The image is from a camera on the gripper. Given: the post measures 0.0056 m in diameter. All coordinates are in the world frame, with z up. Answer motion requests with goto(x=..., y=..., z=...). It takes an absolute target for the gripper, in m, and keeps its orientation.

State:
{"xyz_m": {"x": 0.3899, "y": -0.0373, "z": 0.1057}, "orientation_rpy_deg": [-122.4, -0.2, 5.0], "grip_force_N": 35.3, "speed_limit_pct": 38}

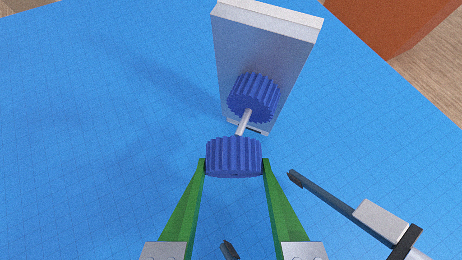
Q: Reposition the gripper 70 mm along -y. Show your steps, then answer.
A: Now at {"x": 0.3899, "y": -0.0373, "z": 0.1057}
Move by {"x": 0.0000, "y": -0.0700, "z": 0.0000}
x: 0.3899 + 0.0000 = 0.3899
y: -0.0373 - 0.0700 = -0.1073
z: 0.1057 + 0.0000 = 0.1057
Answer: goto(x=0.3899, y=-0.1073, z=0.1057)
